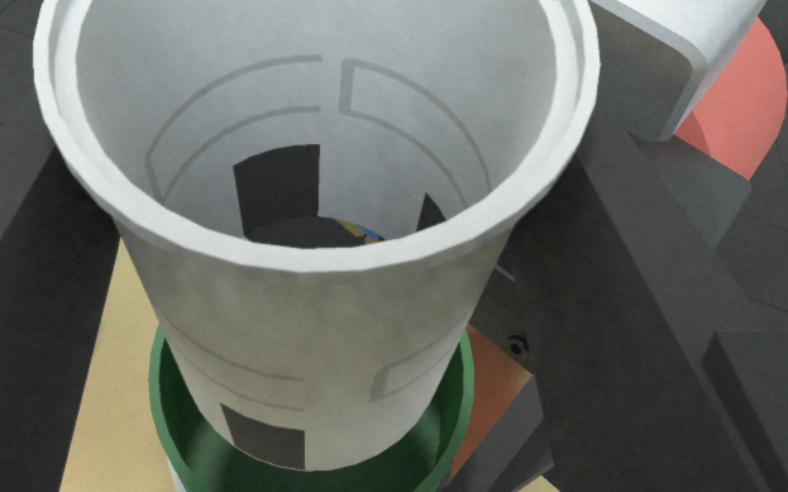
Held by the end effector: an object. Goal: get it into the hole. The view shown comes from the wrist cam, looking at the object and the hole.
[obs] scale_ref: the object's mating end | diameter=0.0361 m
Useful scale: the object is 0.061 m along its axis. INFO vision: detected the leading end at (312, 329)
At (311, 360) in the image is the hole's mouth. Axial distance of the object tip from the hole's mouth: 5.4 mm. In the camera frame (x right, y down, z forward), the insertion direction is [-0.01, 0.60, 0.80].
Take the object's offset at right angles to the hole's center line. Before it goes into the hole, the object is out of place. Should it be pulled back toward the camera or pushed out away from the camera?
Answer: Pulled back
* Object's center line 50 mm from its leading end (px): (315, 109)
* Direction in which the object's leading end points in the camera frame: [-0.01, 0.60, 0.80]
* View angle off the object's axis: 21 deg
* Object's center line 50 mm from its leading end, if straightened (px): (315, 109)
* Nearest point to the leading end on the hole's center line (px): (311, 346)
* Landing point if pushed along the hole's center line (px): (312, 344)
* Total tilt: 0 deg
